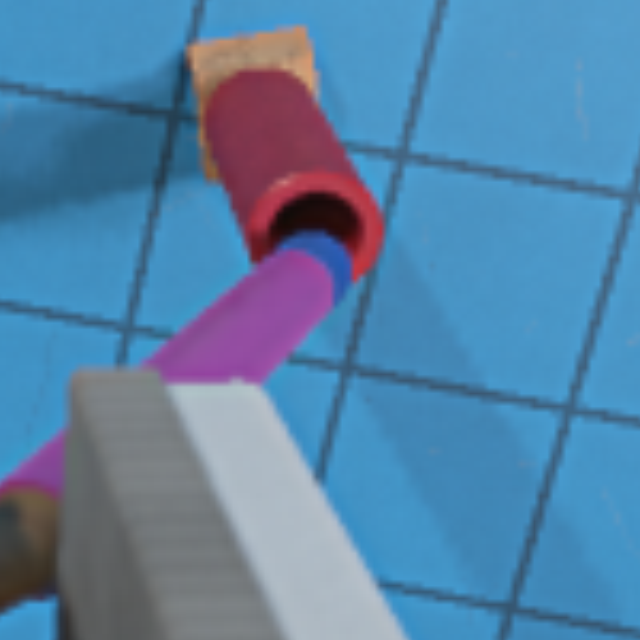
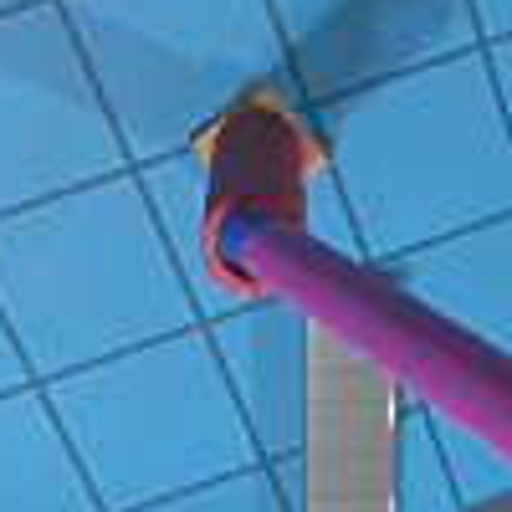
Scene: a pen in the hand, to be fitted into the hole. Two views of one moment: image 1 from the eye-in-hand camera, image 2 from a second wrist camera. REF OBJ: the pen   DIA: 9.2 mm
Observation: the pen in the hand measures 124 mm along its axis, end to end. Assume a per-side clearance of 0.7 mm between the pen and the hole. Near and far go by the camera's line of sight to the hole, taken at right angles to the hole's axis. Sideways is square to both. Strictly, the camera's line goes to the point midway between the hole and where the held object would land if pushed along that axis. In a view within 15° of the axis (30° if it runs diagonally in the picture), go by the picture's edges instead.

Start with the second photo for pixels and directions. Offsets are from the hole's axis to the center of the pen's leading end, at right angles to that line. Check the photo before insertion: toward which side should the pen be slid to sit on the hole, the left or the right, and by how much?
The right, 1.7 mm
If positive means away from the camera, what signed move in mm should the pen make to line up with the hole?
+2.9 mm
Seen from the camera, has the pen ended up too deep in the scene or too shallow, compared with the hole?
Too shallow
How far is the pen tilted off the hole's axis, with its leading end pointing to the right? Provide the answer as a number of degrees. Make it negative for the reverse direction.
-21
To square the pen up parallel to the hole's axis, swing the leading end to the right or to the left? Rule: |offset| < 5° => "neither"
right
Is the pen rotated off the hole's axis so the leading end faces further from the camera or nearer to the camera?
further
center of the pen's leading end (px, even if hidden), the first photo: (314,269)
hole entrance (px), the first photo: (314,236)
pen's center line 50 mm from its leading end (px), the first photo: (208,370)
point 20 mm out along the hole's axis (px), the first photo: (343,295)
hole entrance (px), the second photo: (255,245)
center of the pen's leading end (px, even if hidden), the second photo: (244,231)
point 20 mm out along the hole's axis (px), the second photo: (254,294)
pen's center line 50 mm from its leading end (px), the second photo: (395,330)
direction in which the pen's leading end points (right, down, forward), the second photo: [-0.49, -0.30, 0.82]
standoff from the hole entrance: 2.4 mm
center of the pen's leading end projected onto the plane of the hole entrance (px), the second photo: (244,225)
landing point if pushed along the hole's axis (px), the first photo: (310,263)
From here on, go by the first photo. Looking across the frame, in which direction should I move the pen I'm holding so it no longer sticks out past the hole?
To the right.
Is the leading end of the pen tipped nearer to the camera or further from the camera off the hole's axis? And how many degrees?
further, 16°
